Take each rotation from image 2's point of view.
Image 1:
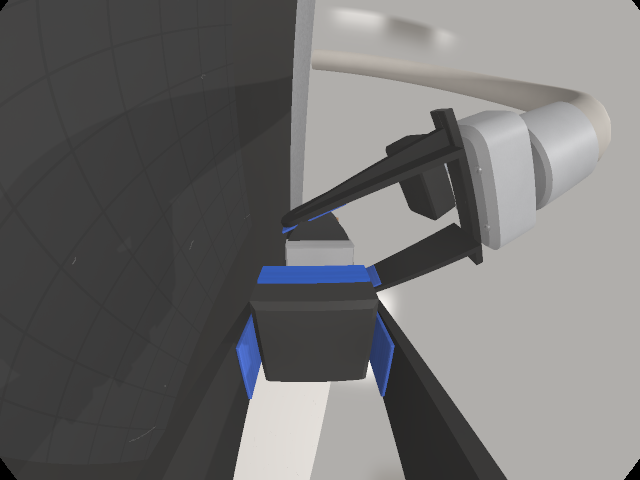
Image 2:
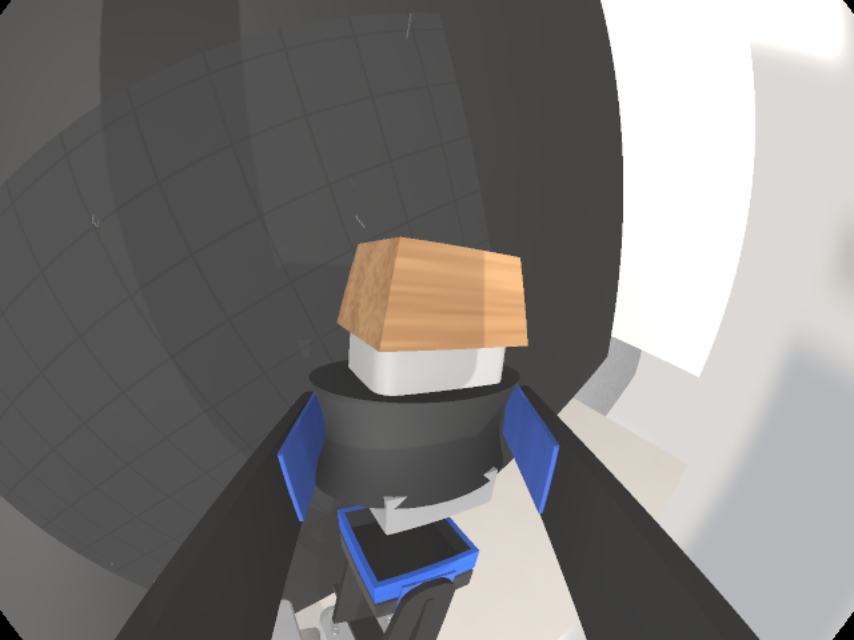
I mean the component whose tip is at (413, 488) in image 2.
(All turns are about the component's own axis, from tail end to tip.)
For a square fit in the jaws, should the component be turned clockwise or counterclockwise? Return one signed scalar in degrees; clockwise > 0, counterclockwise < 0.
+27
